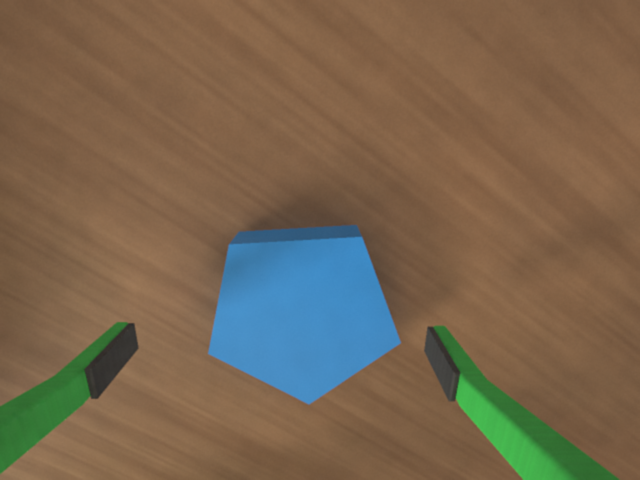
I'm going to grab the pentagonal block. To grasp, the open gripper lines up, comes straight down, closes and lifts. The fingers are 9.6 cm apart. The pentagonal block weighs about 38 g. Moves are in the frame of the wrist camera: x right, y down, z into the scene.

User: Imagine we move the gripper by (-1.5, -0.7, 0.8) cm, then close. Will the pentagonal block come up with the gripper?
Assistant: No.
